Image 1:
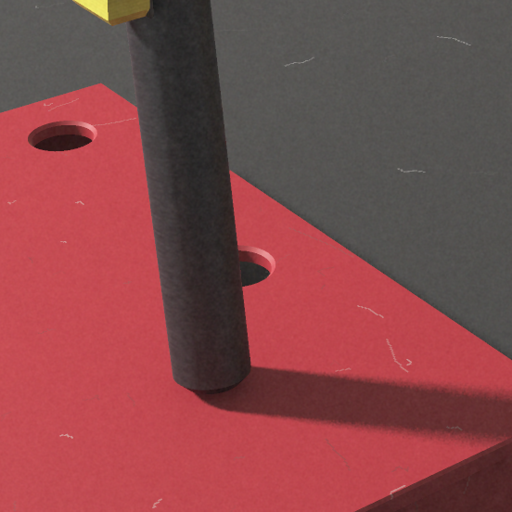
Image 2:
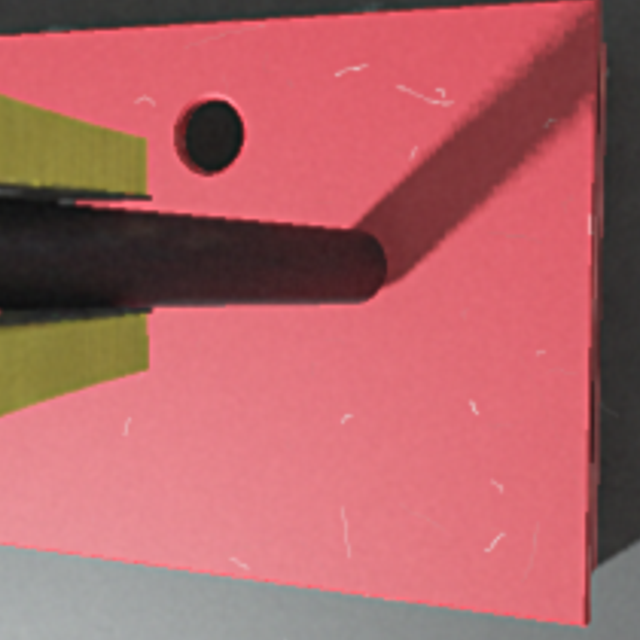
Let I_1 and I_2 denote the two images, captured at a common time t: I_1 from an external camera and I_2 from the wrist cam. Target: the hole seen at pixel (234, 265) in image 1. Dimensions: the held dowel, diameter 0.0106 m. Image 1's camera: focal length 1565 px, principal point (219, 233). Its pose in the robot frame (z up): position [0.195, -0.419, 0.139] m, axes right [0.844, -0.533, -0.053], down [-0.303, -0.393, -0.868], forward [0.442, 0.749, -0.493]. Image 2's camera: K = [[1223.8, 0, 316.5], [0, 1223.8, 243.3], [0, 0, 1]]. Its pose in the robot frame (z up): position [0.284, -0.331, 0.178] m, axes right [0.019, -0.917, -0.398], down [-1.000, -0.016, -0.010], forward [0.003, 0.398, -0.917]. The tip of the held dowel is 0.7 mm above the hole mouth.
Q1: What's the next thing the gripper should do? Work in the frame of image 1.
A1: Tilt the held dowel's rear end 3° to the right and 7° nearer to the camera, pivoting on its tip. Move the held dowel 4.1 mm to the right and 30.9 mm further from the camera. Then guide it straight in.
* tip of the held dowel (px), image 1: (213, 380)
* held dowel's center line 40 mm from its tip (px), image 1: (178, 97)
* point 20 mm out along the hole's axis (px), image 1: (227, 148)
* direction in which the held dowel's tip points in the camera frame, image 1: [0.11, 0.92, 0.38]
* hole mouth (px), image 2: (209, 134)
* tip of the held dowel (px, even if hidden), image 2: (358, 267)
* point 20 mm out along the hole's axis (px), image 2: (138, 120)
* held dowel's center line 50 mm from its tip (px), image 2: (127, 258)
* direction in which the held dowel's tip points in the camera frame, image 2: [0.52, 0.03, 0.85]
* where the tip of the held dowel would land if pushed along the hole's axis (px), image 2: (360, 267)
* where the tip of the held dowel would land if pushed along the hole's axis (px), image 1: (213, 384)
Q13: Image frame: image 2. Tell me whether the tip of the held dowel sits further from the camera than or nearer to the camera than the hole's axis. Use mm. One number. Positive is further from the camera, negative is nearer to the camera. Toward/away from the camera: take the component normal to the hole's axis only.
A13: -26.2
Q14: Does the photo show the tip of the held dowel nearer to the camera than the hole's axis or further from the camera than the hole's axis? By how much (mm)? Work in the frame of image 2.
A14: nearer, 26.2 mm
